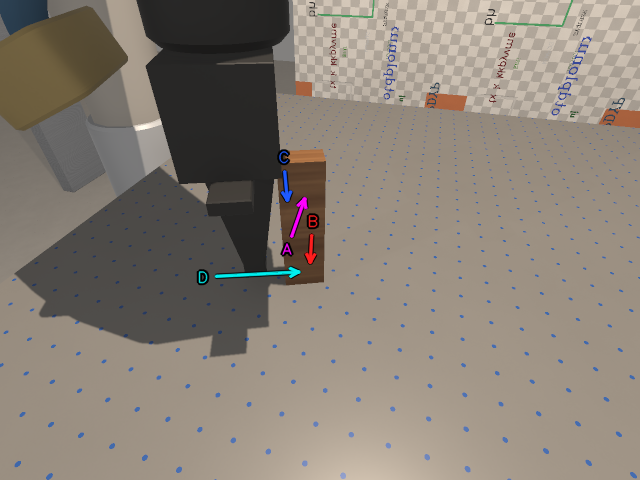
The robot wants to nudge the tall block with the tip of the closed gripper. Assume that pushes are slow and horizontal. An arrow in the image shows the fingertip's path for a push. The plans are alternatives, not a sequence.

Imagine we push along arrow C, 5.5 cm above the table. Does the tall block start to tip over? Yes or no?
Yes

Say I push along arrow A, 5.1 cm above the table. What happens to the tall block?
It starts to tip over.
